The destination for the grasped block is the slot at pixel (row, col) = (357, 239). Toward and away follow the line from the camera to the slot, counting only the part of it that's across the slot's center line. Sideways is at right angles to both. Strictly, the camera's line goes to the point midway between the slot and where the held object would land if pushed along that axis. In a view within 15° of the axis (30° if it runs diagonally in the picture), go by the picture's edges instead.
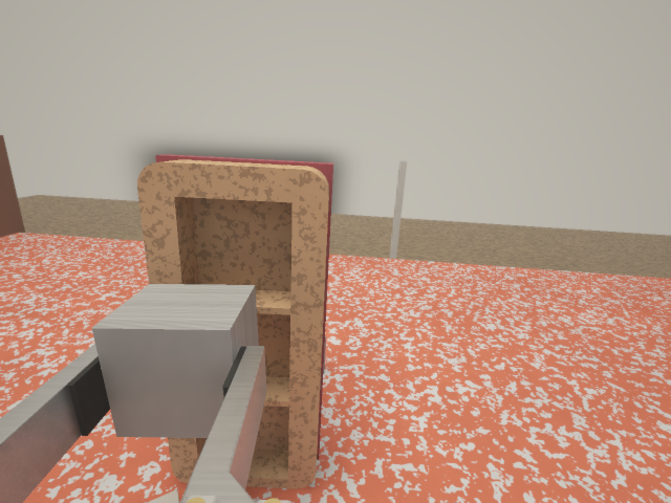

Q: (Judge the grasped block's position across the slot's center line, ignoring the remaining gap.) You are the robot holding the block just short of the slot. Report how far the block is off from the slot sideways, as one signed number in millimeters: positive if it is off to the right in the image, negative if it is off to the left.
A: -19.0 mm
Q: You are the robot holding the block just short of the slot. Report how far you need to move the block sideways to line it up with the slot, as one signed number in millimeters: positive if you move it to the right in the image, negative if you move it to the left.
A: +19.0 mm
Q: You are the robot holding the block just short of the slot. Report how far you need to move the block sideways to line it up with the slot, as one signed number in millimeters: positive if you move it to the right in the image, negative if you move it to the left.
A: +19.0 mm
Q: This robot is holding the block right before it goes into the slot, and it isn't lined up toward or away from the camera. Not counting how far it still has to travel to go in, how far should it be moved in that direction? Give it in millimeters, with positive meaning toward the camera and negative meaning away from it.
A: -14.3 mm
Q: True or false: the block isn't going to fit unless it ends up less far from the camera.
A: False
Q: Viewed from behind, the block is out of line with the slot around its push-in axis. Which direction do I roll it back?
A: Clockwise
